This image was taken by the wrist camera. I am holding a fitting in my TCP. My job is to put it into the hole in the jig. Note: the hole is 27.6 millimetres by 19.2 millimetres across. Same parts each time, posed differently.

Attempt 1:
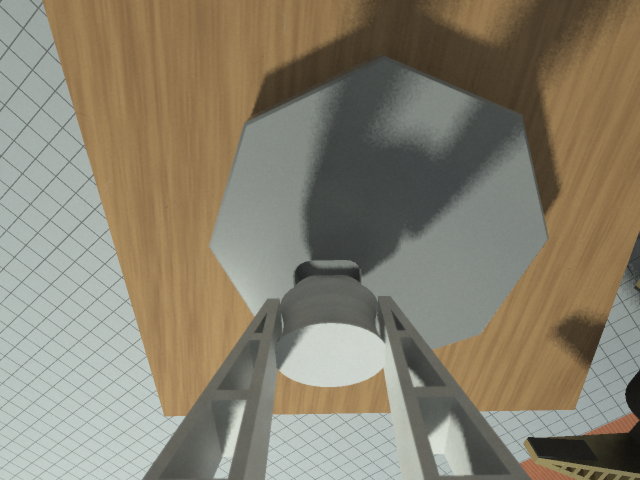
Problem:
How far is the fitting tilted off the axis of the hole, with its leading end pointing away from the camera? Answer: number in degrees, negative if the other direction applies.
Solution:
0

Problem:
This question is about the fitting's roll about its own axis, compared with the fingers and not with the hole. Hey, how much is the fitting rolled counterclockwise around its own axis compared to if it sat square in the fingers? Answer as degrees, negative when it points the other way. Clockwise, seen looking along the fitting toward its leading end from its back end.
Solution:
0
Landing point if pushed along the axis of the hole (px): (328, 281)

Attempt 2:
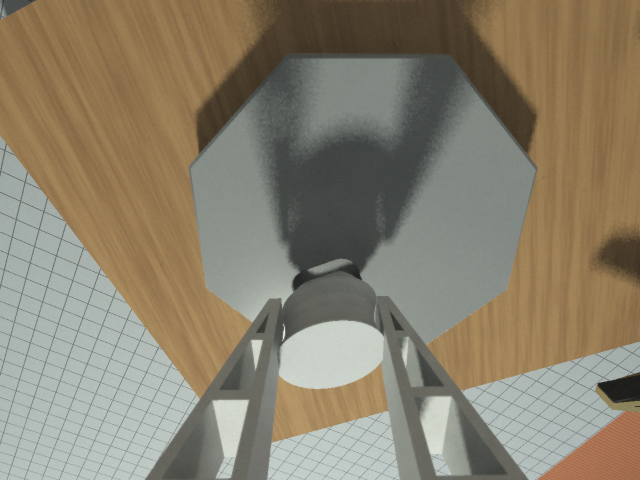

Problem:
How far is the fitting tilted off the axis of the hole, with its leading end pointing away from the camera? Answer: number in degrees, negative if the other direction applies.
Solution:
0

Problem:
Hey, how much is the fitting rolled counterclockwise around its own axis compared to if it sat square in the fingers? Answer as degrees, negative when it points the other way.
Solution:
21
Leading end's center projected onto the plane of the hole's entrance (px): (327, 284)

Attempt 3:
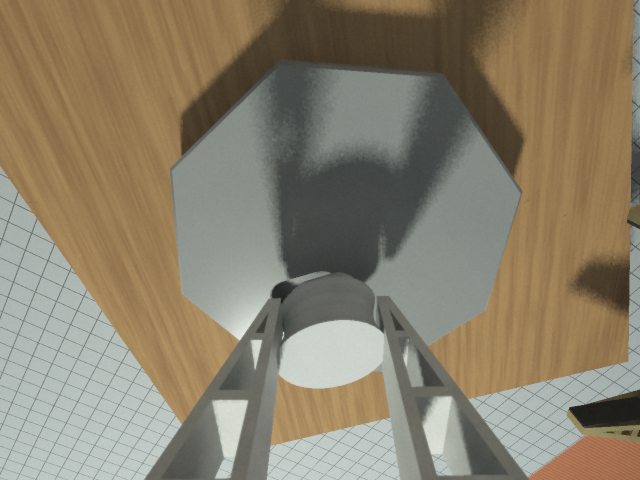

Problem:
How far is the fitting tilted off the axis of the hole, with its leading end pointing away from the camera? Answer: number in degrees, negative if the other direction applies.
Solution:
1

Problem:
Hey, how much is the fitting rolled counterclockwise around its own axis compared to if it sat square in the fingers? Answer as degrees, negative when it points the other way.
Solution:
16
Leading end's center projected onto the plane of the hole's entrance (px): (325, 291)

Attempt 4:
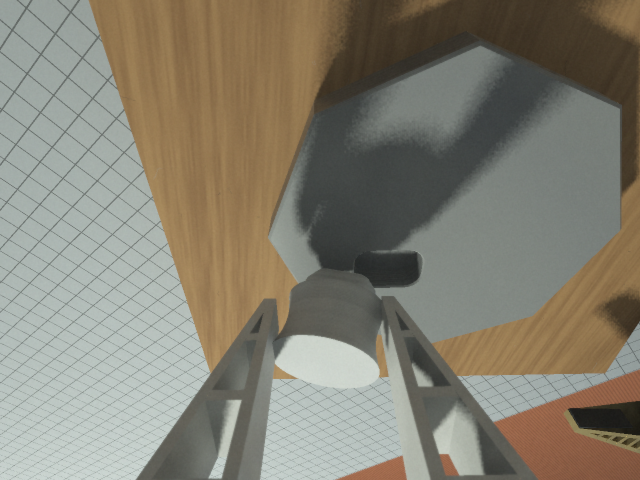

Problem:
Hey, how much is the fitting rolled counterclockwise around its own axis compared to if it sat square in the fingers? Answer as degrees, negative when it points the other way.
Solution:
-3
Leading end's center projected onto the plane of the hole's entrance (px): (340, 271)

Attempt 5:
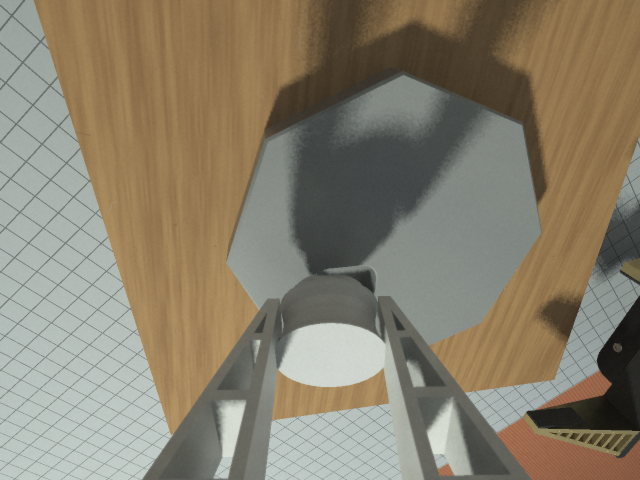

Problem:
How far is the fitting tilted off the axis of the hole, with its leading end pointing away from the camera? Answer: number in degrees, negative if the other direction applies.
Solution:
4

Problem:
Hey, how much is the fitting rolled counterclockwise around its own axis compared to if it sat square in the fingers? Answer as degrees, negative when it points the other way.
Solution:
0
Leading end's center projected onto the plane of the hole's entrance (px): (324, 278)

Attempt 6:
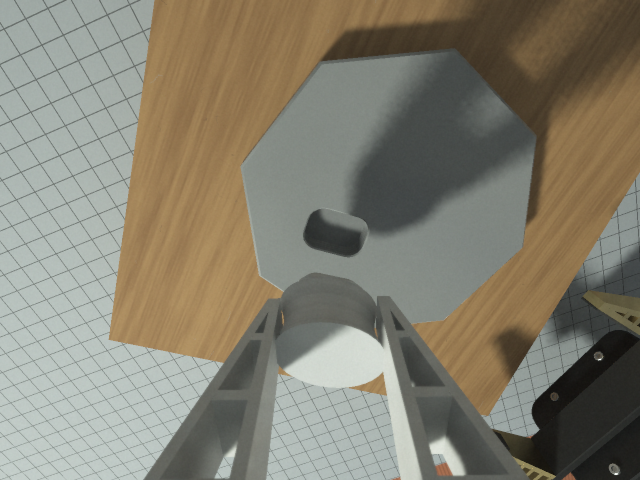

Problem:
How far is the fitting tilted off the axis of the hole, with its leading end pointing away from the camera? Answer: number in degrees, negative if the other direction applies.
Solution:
-3

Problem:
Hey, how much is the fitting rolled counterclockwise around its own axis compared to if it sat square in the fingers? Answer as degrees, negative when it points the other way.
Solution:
-15
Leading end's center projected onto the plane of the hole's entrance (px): (323, 261)
